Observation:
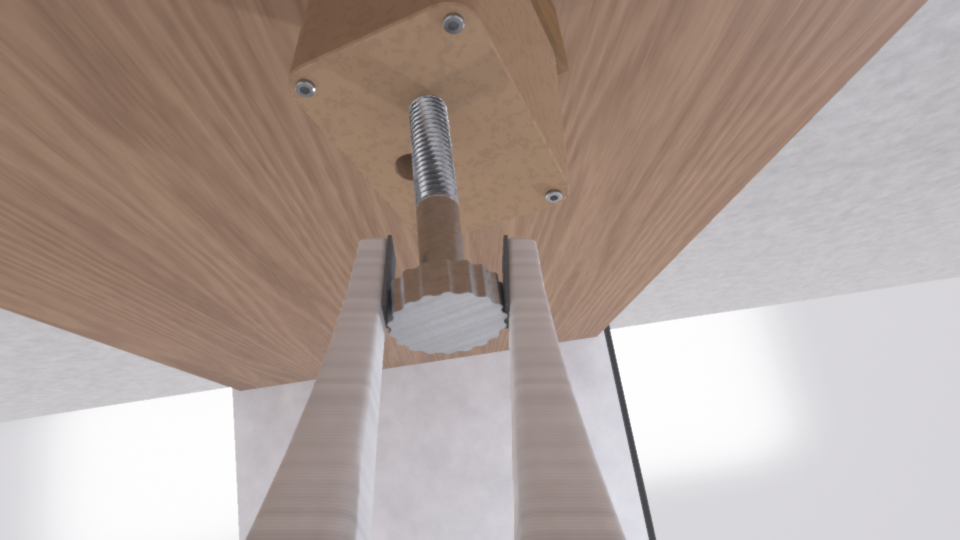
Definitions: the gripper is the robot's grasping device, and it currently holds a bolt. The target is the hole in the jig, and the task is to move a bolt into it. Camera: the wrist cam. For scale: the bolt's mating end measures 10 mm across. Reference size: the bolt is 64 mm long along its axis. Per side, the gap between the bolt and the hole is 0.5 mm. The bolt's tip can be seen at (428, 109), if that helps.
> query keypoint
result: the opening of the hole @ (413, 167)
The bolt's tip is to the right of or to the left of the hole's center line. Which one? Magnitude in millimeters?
right, 2.7 mm
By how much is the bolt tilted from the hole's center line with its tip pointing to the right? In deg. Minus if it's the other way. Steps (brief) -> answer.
Tip at (428, 109)
50 mm back along its center line: (442, 267)
If it were straight, that would be at (418, 268)
The difference has a component of 24.4 px to the right
At about 4.73 px/mm, that's 24.4 / 4.73 = 5.2 mm
Its back end leans asin(5.2 / 50) = 6° that way, so its tip points to the left
=> -6
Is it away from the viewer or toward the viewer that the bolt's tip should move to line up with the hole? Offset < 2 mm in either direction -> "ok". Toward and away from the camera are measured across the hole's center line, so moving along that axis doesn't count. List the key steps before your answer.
Tip at (428, 109), hole at (413, 167)
Gap along the axis ≈ 0.6 mm
Pushed straight in, it lands at (428, 107)
Its miss has a component of 61.0 px toward the viewer
Scale that way ≈ 2.73 px/mm
Offset = 61.0 / 2.73 = 22.3 mm
=> away
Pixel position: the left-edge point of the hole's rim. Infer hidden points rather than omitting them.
(394, 165)
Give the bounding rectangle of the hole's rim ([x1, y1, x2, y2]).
[394, 153, 433, 180]
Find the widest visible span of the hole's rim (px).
39 px
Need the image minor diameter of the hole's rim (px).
27 px
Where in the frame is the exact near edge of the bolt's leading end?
(429, 94)
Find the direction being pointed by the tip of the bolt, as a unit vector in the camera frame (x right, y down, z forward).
[-0.10, -0.81, 0.58]
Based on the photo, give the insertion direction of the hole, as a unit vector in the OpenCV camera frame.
[0.00, -0.81, 0.58]
